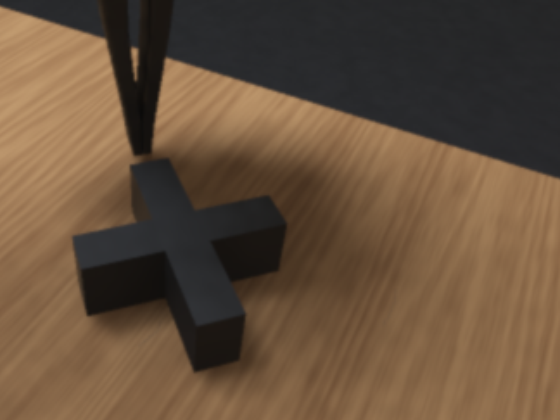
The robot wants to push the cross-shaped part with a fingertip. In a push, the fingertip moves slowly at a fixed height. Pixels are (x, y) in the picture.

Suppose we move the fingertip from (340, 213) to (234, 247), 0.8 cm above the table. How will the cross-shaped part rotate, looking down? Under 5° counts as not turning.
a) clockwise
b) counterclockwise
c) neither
c
